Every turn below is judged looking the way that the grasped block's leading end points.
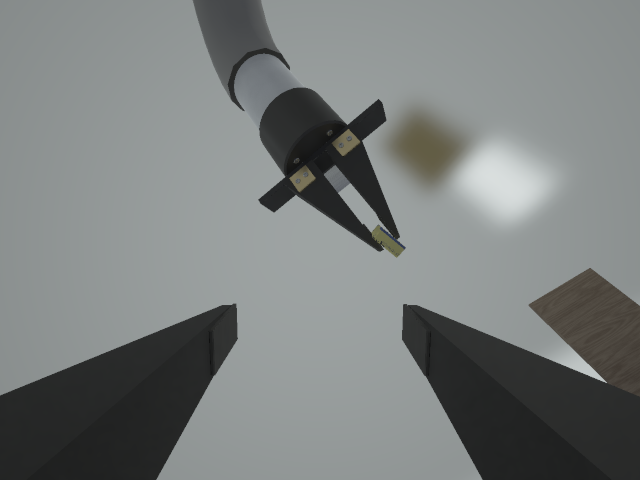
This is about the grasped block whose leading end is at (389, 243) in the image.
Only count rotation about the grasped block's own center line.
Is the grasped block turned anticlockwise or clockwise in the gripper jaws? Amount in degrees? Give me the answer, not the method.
13° clockwise
